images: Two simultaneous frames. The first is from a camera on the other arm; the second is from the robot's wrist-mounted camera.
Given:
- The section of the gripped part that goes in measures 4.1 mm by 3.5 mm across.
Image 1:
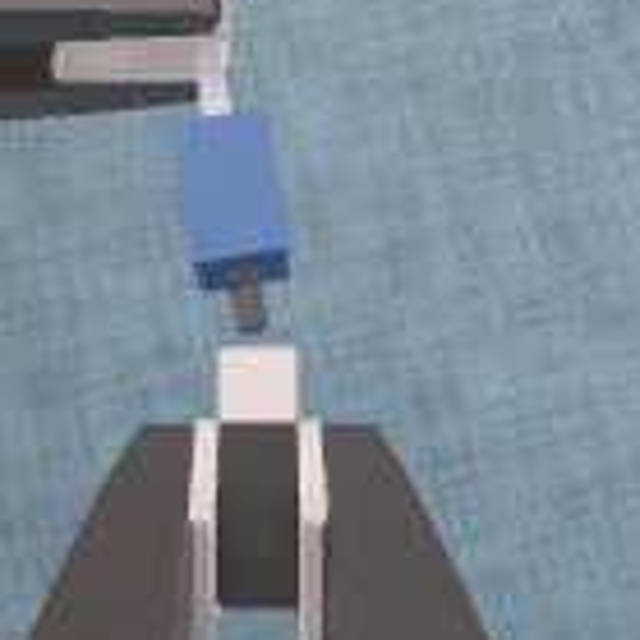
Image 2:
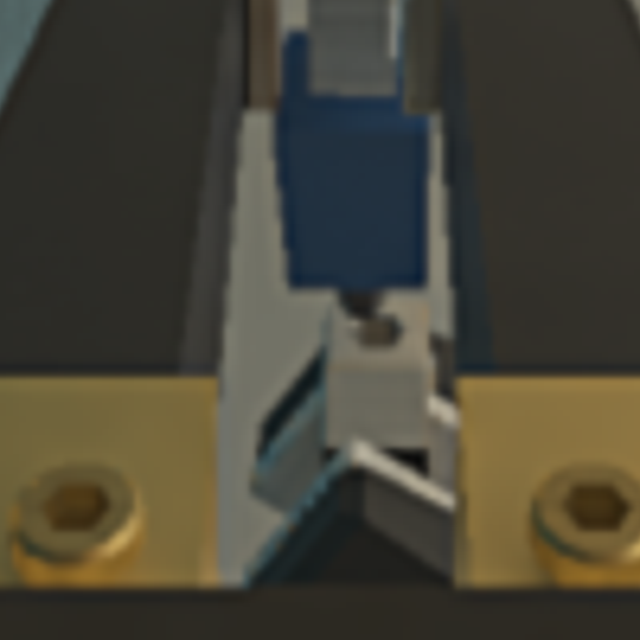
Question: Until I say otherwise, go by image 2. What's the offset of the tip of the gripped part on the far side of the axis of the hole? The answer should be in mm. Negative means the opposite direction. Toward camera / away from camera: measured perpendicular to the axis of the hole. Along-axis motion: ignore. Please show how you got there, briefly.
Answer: Image 2: tip at (361, 302), hole at (377, 331)
Image 1: tip at (252, 329), hole at (257, 355)
Let g be the gap along the axis, d the offset away from image 2's camera, and s the offset to the right in image 2
s ≈ -1.2 mm
In image 2 it looks 2.0 mm out along the axis: 0.78 g + 0.62 d = 2.0
In image 1 it looks -0.5 mm across the axis (right is positive): 1.0 d - 0.02 s = -0.5
Solving: g = 3.0 mm, d = -0.5 mm
Answer: -0.5

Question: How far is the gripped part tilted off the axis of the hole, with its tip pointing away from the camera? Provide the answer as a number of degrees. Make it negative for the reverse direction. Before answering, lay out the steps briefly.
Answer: If it were straight, the gripped part would be seen about 52° from end-on
It's seen about 43° from end-on
Its back end leans 52 - 43 = 9° closer to the camera, so its tip points farther from the camera
Answer: 9

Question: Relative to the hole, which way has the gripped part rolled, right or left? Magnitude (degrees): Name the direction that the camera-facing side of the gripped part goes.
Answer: Hard to tell from this view: somewhere between 13° left and 17° right. A closer look or another angle would help.
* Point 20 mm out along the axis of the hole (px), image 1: (257, 170)
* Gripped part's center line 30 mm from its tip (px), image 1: (210, 71)
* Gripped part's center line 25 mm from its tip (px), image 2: (353, 46)
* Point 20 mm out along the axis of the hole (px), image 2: (380, 104)
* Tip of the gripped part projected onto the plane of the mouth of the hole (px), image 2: (361, 335)
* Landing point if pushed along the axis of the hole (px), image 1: (252, 358)
